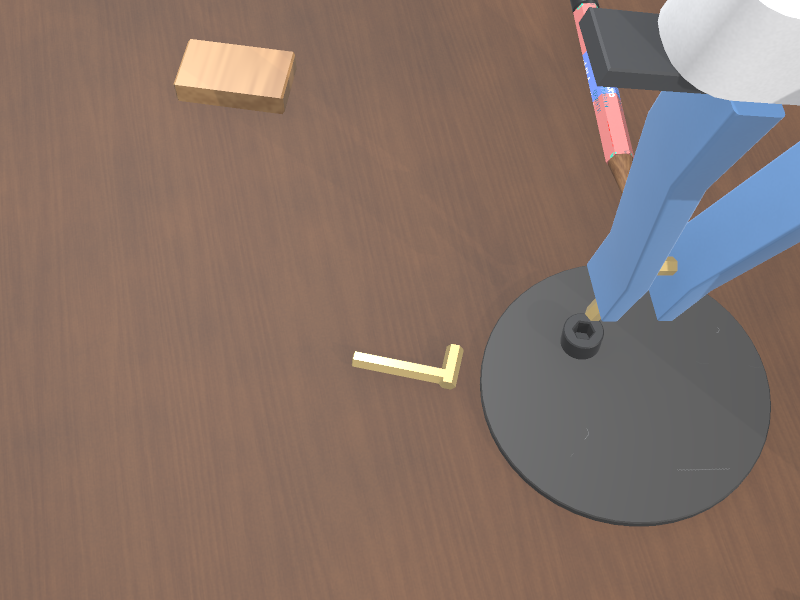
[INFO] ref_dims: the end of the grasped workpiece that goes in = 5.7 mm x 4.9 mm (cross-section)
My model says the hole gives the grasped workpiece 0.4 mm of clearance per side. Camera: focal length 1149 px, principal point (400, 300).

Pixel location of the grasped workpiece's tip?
(592, 314)
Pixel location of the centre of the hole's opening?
(583, 330)
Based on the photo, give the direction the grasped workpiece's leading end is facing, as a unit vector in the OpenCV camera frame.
[-0.31, 0.46, 0.83]
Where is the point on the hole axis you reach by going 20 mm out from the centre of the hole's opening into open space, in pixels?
(593, 298)
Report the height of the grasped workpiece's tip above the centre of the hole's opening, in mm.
8.3
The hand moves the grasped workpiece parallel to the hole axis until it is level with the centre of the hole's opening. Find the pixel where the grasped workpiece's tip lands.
(588, 327)
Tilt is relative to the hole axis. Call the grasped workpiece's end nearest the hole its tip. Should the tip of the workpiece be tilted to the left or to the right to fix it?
The tip should be tilted to the right.
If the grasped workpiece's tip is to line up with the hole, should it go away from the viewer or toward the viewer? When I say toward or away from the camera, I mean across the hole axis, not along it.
Toward
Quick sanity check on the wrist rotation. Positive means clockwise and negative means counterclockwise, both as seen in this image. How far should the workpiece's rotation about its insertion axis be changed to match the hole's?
19°
